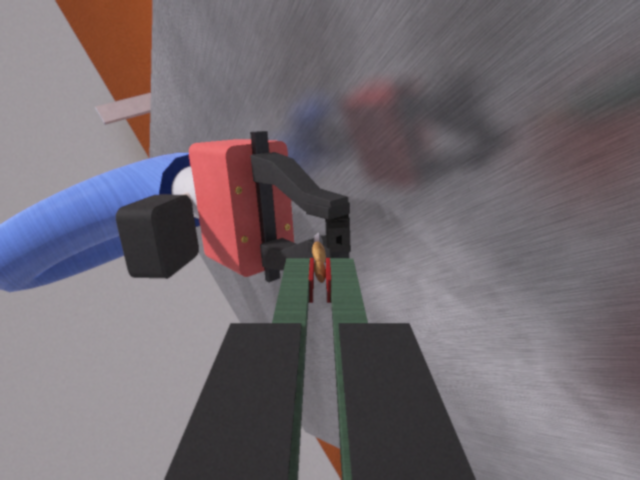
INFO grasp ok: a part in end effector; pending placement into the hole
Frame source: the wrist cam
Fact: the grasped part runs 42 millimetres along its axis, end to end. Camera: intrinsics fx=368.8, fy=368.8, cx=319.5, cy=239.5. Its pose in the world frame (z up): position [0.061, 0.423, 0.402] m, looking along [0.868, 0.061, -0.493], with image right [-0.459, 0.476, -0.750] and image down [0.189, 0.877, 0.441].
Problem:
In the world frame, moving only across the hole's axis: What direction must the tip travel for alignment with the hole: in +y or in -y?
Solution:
+y
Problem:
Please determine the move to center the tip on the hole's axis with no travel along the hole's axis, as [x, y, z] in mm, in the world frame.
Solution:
[-2.8, 8.9, -6.8]
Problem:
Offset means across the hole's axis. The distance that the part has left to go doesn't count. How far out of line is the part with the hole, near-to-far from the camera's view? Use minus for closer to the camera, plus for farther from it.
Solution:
-5 mm
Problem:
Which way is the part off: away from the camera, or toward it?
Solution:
toward
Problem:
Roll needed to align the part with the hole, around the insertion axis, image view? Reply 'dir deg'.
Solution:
cw 20.6
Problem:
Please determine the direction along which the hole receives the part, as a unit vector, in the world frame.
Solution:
[0.76, -0.23, -0.61]
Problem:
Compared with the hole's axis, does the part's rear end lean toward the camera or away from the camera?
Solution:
away
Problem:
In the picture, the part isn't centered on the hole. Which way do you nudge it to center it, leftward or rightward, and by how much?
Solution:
Rightward, 10 mm
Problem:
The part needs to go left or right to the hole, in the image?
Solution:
Right
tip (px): (318,237)
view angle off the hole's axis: 19.3°
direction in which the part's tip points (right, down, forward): [-0.02, -0.38, 0.92]
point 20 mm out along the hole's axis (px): (341,254)
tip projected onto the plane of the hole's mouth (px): (318,231)
